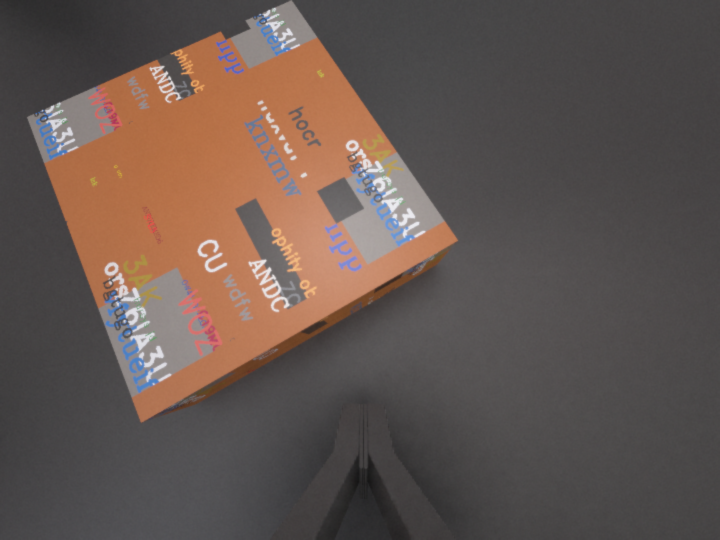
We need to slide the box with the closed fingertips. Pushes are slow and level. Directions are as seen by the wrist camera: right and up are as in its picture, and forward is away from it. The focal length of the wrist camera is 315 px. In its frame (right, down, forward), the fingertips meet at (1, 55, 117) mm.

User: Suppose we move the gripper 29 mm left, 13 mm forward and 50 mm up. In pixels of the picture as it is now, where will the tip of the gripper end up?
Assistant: (292, 282)

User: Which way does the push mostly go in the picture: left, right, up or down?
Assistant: up

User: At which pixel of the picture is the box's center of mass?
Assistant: (245, 195)

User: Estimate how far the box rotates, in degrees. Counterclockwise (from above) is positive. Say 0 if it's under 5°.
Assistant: 0

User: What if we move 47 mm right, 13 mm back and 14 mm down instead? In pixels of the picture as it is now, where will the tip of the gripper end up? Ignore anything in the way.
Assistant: (506, 480)
